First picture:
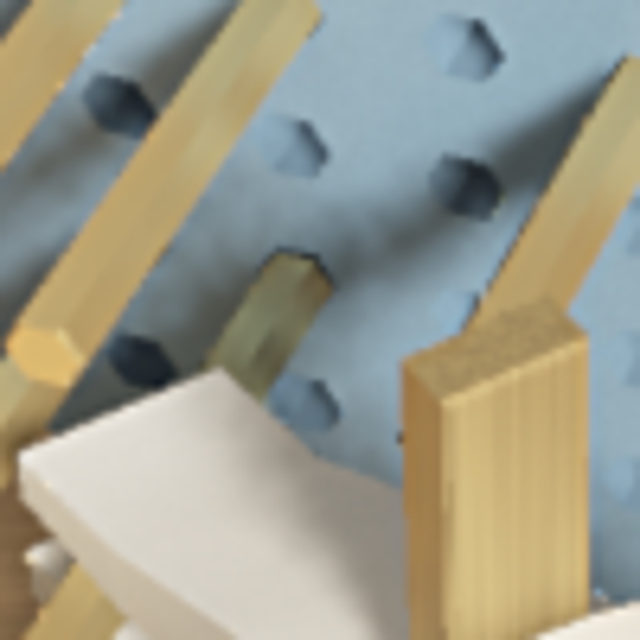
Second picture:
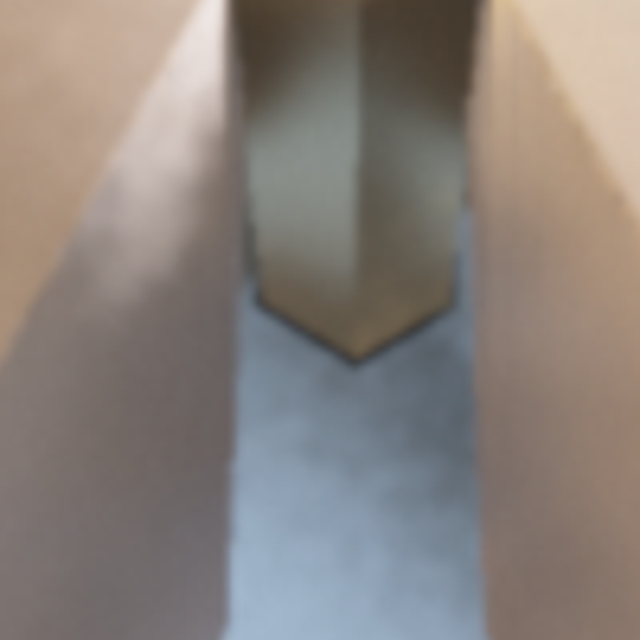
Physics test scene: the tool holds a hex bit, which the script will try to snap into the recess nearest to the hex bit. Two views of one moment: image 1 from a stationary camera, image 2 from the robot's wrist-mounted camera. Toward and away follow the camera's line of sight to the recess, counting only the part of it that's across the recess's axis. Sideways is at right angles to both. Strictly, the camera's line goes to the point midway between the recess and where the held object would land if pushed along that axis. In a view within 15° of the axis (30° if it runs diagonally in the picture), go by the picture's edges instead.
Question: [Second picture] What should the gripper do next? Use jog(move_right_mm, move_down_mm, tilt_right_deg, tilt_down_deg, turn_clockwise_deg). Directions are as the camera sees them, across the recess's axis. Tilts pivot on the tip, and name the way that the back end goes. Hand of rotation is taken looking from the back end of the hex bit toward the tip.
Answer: jog(0.0, -0.1, 0, 0, 0)
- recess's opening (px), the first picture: [298, 278]
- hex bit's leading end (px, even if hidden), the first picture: [298, 279]
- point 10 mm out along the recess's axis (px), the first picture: [252, 349]
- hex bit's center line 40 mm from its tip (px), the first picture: [105, 580]
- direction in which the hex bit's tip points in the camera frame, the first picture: [0.31, -0.64, 0.70]
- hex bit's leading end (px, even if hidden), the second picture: [356, 248]
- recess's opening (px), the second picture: [356, 246]
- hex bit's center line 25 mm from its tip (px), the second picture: [356, 45]
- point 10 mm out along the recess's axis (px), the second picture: [356, 174]
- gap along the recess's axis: 0.1 mm
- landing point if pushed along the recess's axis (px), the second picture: [356, 249]
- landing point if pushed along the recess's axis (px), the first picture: [298, 278]
